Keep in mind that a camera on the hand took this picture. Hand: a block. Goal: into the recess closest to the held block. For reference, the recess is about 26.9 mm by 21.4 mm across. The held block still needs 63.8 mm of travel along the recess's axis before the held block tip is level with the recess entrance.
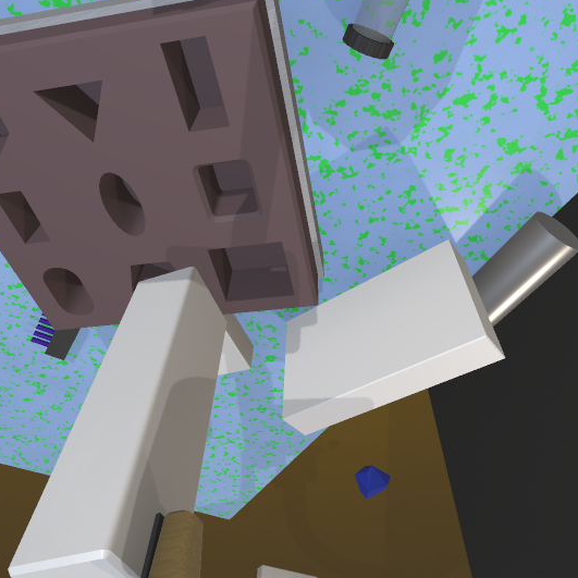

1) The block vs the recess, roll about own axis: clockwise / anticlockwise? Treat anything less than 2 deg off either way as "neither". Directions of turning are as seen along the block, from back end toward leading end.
Anticlockwise
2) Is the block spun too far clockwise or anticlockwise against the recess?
anticlockwise
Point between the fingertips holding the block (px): (118, 530)
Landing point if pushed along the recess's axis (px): (218, 188)
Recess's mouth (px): (228, 192)
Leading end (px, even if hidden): (184, 302)
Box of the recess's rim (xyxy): [195, 162, 259, 219]
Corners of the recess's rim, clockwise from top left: (195, 169), (245, 162), (259, 214), (212, 219)
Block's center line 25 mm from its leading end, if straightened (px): (162, 373)
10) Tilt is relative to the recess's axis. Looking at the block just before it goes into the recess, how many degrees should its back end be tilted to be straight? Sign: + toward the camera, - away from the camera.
-6°
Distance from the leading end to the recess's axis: 5 mm
